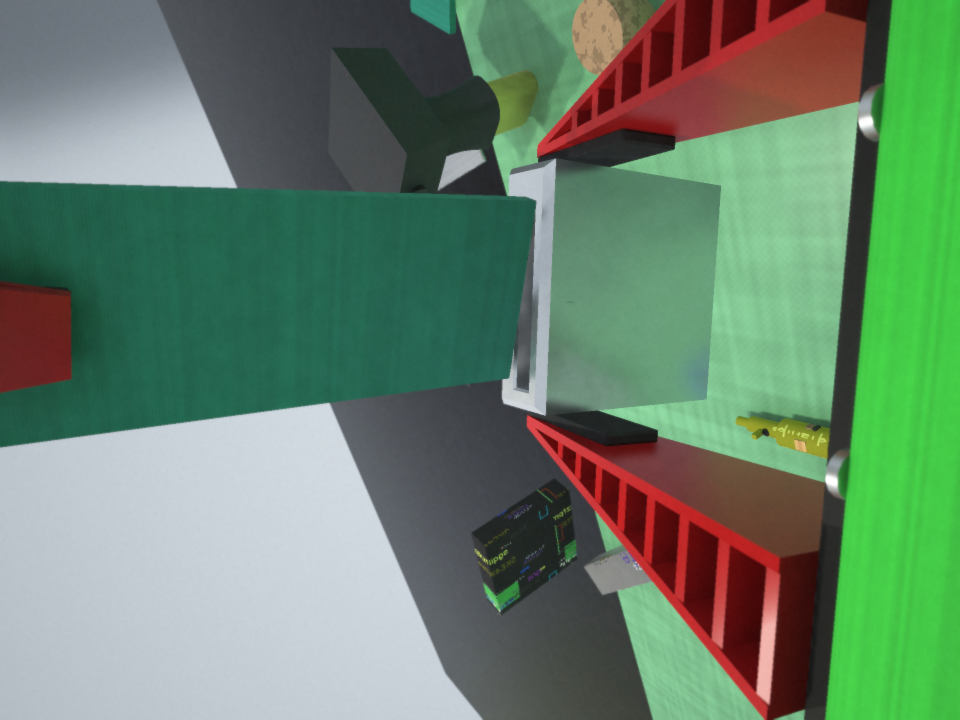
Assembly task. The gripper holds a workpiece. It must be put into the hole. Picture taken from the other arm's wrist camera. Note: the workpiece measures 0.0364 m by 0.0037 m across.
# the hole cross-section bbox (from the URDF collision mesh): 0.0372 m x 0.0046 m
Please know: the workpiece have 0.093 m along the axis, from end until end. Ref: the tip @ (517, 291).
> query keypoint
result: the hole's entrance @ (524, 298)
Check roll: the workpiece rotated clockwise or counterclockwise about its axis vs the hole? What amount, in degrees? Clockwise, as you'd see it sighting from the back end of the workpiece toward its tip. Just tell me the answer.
Clockwise, 17°
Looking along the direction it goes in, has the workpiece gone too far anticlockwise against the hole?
No
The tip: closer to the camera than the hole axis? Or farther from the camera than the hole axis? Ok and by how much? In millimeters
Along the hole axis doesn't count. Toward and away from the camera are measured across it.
Closer, 1.9 mm
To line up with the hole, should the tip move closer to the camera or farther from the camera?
Farther
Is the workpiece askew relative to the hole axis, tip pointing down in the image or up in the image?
Up
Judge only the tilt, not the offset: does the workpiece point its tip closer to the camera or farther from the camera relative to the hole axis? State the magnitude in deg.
Closer, 2°
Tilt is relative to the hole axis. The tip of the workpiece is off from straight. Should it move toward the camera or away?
away
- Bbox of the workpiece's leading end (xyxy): [500, 196, 537, 378]
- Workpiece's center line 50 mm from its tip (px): (256, 306)
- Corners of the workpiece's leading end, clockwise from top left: (526, 196), (537, 200), (509, 378), (500, 370)
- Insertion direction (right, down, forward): [0.85, -0.03, 0.53]
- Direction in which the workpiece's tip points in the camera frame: [0.86, -0.10, 0.50]
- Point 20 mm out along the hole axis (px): (436, 296)
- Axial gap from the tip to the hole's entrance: 2.9 mm
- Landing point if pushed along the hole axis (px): (529, 291)
